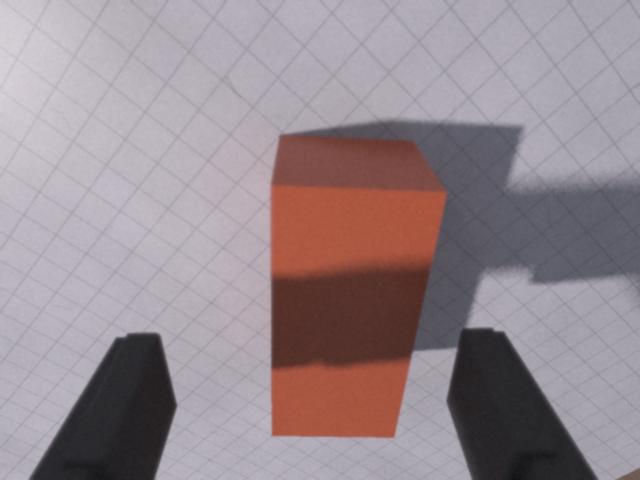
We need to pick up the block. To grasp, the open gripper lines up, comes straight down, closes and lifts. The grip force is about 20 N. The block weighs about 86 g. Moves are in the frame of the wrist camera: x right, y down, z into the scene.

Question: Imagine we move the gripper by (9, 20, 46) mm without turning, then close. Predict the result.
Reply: It's held firmly, and lifts cleanly.

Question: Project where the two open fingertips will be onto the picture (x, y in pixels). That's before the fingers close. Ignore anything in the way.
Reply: (244, 391) and (438, 387)
